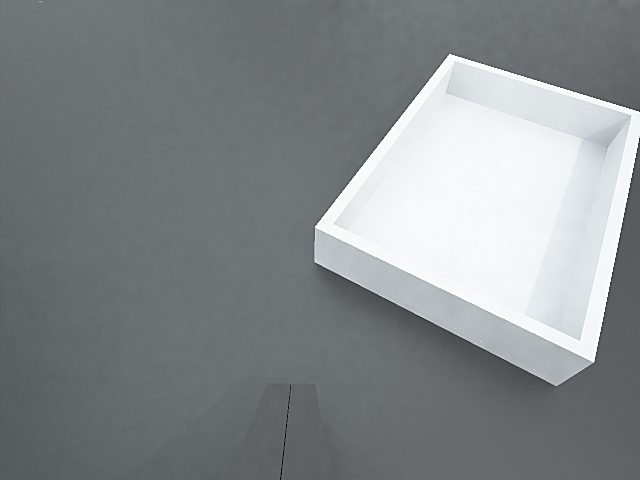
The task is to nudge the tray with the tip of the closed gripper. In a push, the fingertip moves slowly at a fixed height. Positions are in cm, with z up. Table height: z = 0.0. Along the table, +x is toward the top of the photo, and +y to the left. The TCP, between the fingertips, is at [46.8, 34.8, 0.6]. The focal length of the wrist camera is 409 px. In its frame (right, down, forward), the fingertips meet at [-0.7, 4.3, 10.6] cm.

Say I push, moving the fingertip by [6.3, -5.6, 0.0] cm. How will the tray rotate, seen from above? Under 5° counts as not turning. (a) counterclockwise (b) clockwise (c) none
c
